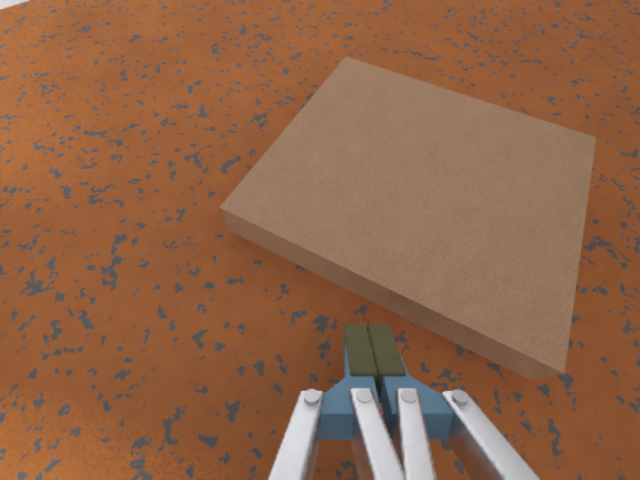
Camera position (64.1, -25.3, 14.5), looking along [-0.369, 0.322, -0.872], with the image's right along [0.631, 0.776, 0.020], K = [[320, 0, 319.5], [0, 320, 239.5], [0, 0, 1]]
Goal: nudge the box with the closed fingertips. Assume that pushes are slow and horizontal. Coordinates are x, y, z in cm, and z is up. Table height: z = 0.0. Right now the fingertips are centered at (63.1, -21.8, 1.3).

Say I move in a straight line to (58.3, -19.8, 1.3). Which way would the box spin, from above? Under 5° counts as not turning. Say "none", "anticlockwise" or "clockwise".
clockwise

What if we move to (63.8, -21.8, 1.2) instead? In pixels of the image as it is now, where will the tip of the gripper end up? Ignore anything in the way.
(375, 350)

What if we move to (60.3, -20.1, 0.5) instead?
(349, 271)
